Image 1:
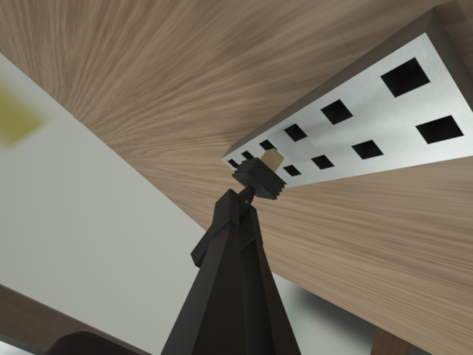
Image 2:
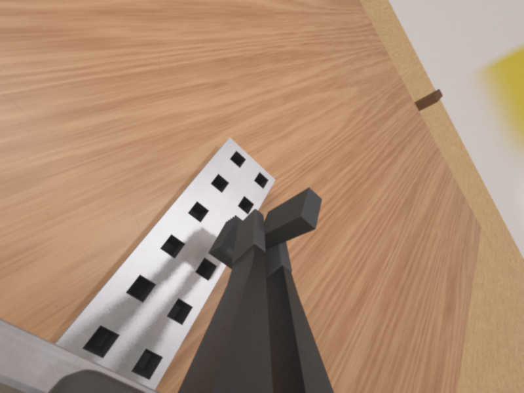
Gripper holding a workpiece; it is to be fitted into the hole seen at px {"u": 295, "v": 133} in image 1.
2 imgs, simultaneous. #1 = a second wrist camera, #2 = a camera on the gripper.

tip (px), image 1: (275, 153)
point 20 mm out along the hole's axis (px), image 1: (282, 154)
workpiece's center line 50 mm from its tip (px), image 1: (233, 213)
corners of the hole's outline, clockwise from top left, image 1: (284, 130), (295, 123), (307, 136), (294, 141)
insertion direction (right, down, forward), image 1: [0.53, -0.75, 0.41]
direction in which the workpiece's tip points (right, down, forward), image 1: [0.58, -0.78, 0.23]
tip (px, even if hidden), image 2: (222, 253)
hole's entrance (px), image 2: (206, 269)
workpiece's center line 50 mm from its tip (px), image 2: (264, 231)
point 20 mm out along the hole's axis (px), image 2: (217, 268)
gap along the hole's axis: 14 mm
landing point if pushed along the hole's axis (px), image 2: (214, 254)
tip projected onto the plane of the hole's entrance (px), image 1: (284, 139)
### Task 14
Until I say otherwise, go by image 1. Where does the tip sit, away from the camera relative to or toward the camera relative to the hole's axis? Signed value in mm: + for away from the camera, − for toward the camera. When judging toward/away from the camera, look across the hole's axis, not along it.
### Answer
11
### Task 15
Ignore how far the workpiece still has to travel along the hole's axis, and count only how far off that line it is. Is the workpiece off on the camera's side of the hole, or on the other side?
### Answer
the other side
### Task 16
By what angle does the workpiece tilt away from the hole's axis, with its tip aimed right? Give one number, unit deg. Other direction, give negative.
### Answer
2
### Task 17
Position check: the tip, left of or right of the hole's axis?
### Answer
left
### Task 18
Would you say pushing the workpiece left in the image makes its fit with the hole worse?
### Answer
Yes
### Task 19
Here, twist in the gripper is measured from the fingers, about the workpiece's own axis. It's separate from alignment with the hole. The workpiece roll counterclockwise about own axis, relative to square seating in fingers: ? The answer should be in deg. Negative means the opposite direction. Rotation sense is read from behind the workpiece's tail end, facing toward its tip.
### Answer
0
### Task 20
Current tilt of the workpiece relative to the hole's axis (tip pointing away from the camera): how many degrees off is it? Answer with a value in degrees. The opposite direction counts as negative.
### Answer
-11
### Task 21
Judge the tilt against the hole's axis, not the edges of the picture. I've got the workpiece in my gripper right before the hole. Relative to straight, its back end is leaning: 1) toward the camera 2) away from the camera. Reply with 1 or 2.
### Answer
2
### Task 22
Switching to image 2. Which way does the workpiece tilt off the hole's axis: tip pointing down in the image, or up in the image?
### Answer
down
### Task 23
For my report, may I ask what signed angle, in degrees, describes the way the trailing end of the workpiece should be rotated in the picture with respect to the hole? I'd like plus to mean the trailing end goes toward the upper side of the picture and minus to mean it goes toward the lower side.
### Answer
-10°
